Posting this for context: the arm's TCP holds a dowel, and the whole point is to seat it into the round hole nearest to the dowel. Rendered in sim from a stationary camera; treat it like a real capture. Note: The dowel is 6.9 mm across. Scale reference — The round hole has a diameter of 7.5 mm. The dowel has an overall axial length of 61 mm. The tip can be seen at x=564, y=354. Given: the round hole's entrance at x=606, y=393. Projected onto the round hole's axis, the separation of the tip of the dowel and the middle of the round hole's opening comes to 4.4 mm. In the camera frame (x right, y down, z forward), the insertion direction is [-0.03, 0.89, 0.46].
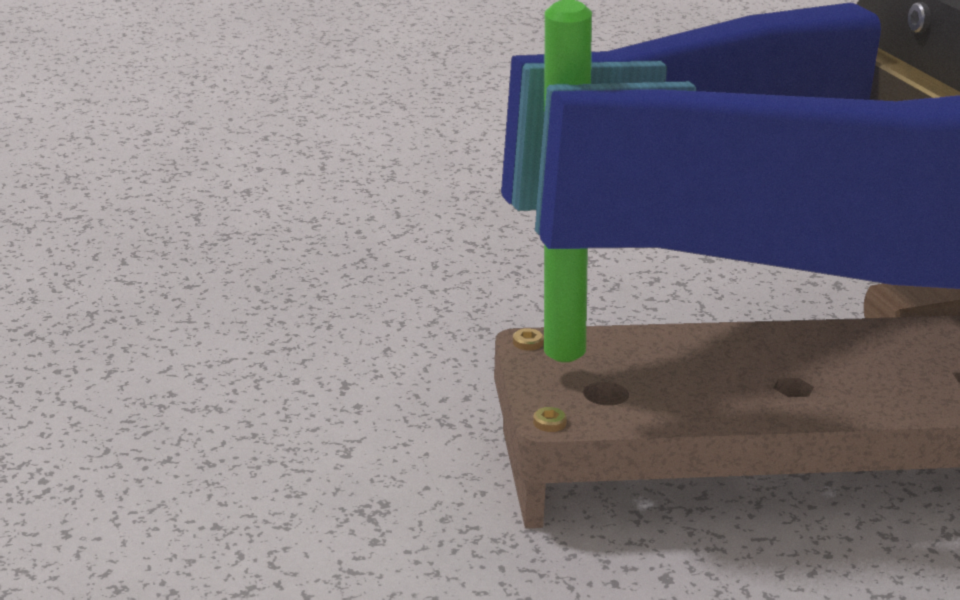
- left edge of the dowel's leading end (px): x=550, y=353
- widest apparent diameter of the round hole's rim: 46 px
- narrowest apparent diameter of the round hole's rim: 23 px
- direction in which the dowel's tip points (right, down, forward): [0.02, 0.84, 0.53]
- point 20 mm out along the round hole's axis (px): x=614, y=284
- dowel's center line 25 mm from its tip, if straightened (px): x=573, y=216
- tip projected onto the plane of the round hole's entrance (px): x=563, y=377
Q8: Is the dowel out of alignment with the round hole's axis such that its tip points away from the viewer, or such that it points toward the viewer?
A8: away
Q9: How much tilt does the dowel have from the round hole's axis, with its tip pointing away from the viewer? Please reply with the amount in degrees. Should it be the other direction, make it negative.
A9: +5
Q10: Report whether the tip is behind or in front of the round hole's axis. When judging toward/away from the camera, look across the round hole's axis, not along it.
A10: behind
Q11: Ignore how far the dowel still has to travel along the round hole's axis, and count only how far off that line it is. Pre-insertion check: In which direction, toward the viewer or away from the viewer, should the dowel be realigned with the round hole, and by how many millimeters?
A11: Toward the viewer, 4.3 mm
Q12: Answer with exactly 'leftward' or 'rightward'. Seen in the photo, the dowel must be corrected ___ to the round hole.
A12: rightward
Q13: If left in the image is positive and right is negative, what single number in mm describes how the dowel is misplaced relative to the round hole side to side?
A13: +7.1 mm
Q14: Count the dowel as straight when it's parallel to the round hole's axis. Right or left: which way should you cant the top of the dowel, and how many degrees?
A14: Right, 2 degrees
